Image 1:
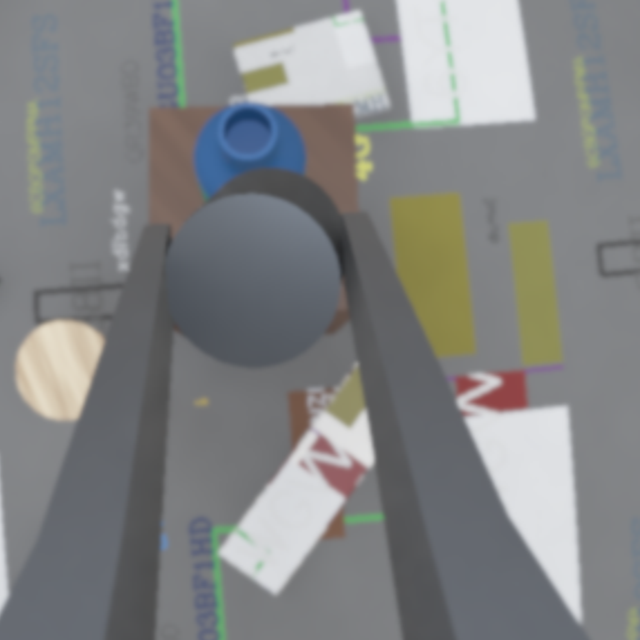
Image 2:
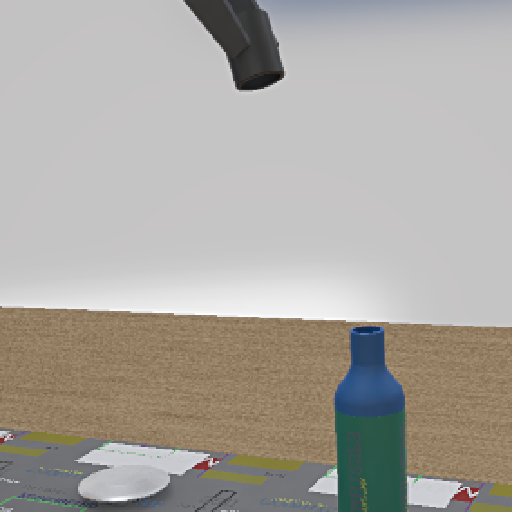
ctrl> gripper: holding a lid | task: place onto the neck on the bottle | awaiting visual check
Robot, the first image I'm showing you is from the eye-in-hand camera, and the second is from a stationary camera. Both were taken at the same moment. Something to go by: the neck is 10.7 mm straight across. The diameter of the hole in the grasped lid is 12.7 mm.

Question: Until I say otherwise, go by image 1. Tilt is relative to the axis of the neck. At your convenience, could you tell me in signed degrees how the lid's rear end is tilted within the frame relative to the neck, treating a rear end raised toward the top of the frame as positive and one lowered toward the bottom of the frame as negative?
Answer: -19°
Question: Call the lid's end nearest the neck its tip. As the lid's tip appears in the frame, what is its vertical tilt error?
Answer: Tip tilted up
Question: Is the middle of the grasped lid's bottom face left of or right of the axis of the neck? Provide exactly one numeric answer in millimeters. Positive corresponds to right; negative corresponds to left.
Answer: +3.7
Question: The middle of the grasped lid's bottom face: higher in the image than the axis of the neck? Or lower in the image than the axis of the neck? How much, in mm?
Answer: Lower, 30.6 mm
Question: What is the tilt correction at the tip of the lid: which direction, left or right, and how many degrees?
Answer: Left, 6°
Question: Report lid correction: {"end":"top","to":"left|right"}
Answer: {"end":"top","to":"right"}
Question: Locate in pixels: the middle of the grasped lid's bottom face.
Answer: (271, 241)
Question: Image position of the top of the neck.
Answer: (247, 130)
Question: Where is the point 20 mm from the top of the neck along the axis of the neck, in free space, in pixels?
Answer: (245, 101)
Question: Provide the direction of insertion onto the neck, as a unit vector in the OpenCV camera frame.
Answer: [0.06, 0.15, 0.99]
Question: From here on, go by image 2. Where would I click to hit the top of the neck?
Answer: (366, 329)
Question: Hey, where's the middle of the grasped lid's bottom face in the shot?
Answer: (260, 81)
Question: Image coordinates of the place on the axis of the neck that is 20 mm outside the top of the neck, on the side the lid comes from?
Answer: (364, 265)
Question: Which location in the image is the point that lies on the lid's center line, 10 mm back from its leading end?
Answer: (251, 50)
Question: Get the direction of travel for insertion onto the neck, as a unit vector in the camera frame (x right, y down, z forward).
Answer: [0.06, 0.97, 0.23]
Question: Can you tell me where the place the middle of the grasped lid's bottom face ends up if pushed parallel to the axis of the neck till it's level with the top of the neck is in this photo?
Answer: (275, 326)
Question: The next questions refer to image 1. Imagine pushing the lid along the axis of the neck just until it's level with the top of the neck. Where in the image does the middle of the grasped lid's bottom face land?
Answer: (270, 302)
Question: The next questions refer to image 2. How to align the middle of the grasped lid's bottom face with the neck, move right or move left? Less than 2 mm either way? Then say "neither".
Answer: Right
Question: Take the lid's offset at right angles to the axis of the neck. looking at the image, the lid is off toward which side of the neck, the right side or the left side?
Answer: the left side
